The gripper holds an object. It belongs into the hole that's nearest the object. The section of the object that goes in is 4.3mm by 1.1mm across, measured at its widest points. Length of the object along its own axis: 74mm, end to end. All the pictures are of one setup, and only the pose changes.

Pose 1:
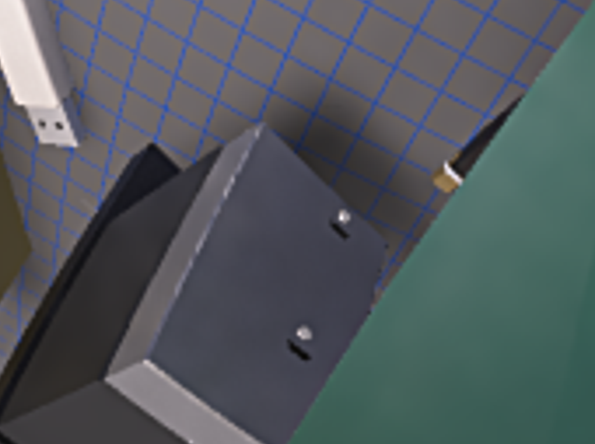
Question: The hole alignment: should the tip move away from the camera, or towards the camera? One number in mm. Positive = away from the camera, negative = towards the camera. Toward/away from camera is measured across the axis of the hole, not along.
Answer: 3
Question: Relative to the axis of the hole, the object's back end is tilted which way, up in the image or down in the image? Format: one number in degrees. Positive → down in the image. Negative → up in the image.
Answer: -5.5
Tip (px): [439, 185]
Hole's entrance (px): [339, 230]
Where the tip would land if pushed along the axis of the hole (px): [332, 242]
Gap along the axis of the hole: 25 mm

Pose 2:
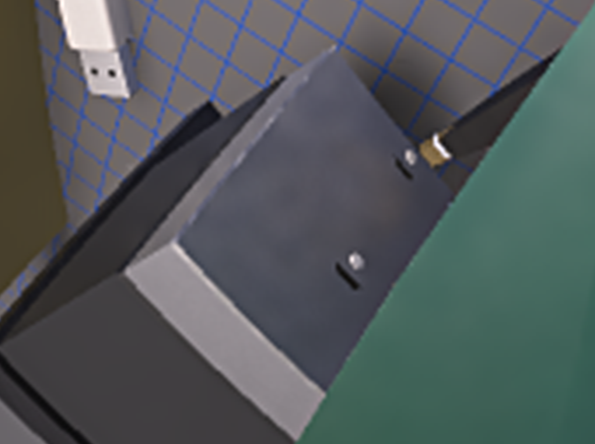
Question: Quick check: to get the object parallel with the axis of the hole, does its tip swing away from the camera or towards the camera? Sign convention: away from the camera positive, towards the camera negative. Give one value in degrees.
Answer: -0.1
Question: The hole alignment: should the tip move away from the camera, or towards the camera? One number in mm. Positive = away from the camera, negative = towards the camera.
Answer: 0
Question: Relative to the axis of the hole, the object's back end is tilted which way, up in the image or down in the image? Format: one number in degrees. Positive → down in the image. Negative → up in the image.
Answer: 0.0
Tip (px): [426, 157]
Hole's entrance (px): [403, 169]
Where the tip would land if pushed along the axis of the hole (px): [404, 169]
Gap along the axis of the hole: 5 mm

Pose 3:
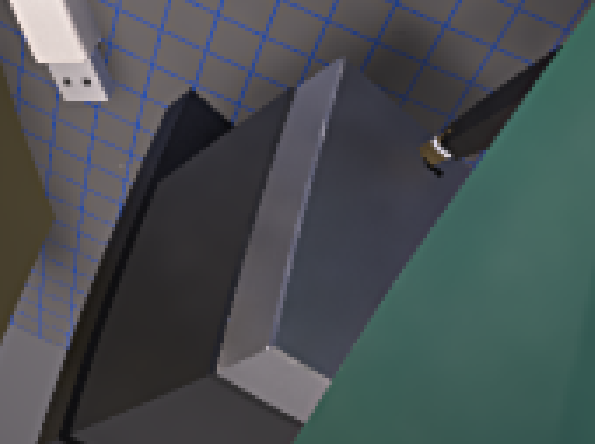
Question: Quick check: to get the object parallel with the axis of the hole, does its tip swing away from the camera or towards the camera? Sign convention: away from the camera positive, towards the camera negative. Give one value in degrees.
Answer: 0.5
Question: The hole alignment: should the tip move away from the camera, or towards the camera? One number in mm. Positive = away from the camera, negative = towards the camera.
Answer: 1
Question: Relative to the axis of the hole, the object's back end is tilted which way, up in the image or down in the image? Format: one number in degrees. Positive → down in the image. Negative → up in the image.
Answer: 0.8
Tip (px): [427, 158]
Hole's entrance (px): [433, 168]
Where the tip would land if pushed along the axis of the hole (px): [423, 160]
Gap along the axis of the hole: 1 mm

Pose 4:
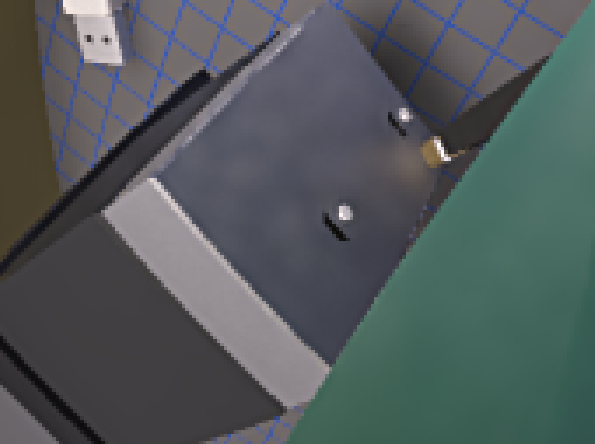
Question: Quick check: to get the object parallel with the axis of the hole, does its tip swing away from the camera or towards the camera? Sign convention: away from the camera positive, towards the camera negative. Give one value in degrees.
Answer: 0.0
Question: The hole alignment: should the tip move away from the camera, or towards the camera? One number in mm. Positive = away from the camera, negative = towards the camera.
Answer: -2
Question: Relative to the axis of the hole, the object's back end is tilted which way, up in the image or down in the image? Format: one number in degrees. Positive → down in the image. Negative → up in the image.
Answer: 0.0
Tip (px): [425, 156]
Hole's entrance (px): [397, 126]
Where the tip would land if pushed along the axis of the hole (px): [423, 157]
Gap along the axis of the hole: 1 mm

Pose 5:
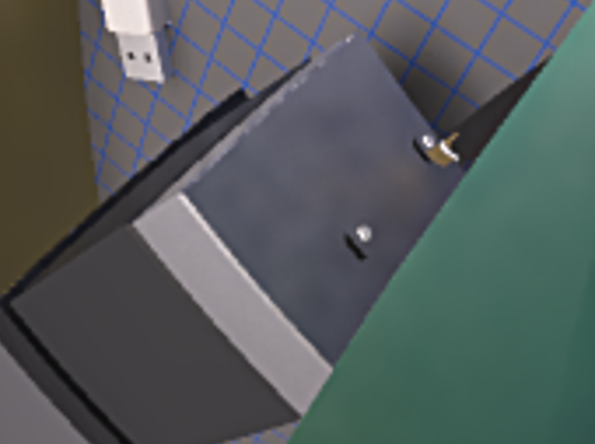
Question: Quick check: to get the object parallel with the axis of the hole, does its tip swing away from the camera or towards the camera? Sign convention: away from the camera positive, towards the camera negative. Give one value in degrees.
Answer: -0.5
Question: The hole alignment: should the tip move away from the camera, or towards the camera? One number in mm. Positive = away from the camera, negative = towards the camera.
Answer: 1
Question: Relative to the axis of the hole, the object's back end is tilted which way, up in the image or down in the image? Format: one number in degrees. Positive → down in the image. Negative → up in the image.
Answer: -1.7
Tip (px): [436, 160]
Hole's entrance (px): [421, 152]
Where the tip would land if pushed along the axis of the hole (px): [424, 166]
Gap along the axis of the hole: 3 mm

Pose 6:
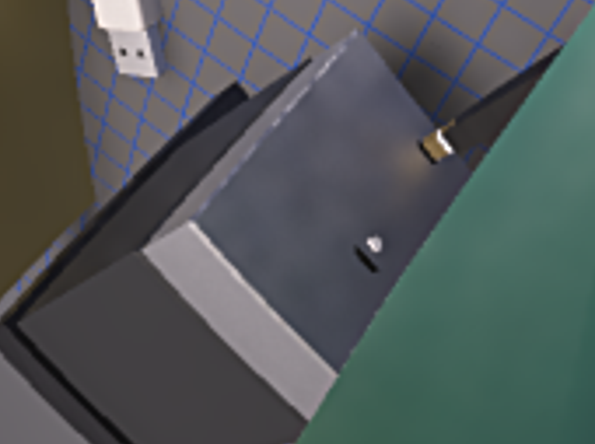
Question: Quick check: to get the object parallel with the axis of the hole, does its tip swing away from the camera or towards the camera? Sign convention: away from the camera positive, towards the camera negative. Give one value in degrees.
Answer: 0.3
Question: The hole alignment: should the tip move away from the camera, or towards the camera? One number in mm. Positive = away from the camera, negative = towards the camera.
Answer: 0
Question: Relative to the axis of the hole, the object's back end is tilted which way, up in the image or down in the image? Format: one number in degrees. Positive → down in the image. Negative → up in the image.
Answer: 0.0
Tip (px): [430, 150]
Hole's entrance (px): [426, 153]
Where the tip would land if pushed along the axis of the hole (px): [426, 152]
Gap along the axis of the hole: 1 mm

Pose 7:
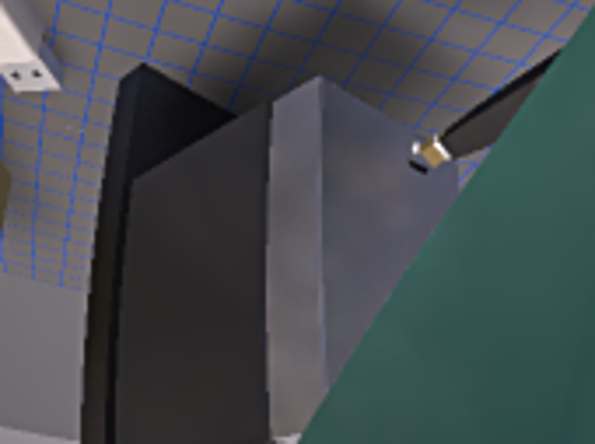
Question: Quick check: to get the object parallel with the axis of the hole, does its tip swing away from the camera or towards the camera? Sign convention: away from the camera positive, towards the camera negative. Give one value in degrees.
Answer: 1.3
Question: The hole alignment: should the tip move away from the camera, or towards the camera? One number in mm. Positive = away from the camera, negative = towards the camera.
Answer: 2
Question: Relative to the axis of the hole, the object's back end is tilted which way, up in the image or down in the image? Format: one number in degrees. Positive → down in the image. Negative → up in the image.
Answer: -3.2
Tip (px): [426, 157]
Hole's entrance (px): [417, 167]
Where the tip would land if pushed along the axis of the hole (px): [407, 166]
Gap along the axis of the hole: 4 mm

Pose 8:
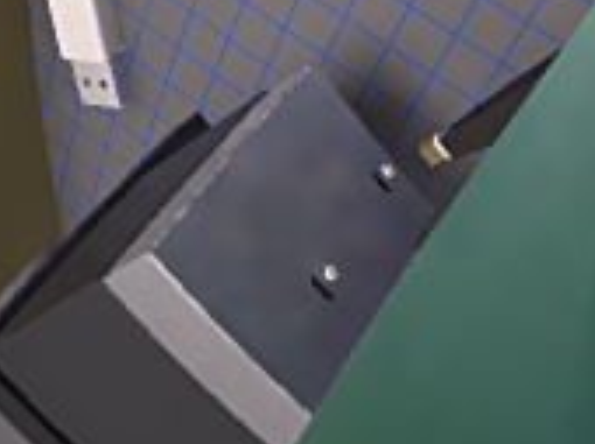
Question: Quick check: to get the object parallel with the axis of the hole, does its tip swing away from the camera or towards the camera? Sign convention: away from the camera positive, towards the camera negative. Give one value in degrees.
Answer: 0.0
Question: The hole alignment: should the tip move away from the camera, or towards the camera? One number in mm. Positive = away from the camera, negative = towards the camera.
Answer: 0
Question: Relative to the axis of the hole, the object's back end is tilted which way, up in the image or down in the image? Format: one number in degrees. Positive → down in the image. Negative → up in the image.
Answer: 0.0
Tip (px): [426, 157]
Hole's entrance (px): [381, 182]
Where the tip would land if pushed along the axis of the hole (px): [381, 182]
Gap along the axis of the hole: 10 mm
